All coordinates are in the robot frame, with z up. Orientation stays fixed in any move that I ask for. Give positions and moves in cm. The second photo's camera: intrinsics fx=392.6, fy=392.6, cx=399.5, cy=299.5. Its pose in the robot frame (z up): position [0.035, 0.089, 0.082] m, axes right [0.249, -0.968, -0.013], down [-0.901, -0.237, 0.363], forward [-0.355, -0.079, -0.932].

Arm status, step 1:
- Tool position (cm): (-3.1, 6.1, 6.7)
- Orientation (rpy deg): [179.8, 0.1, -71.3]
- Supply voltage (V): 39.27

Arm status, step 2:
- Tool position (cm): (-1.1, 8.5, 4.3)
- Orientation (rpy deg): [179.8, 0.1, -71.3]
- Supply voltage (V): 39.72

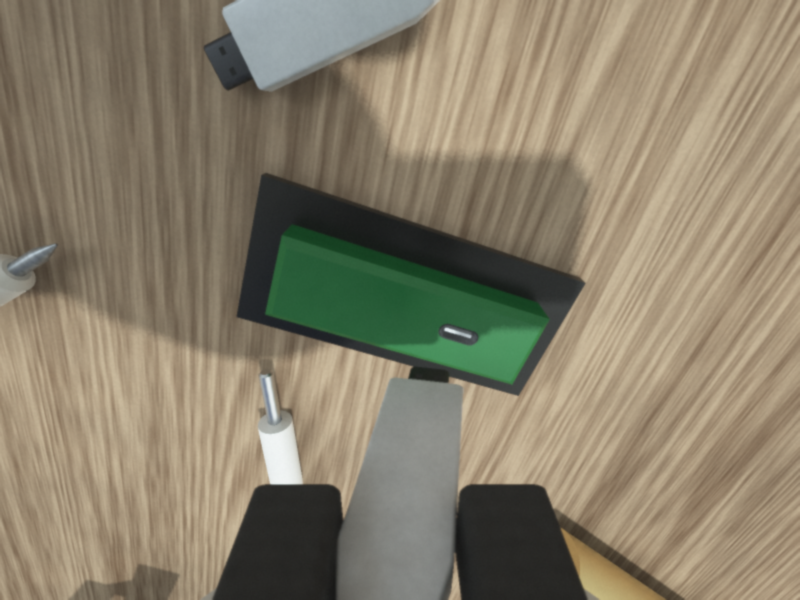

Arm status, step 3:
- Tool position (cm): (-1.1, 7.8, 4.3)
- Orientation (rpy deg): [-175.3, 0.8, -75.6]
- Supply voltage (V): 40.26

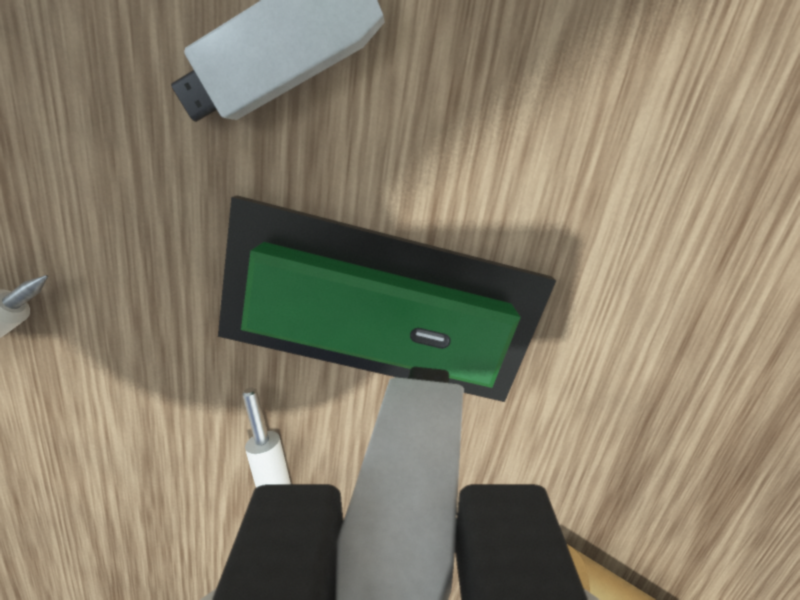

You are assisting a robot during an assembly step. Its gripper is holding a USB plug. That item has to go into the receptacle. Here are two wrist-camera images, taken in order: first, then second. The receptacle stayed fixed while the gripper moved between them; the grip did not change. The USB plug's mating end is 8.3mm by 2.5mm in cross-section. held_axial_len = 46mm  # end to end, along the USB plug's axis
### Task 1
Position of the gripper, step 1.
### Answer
(-3.1, 6.1, 6.7)
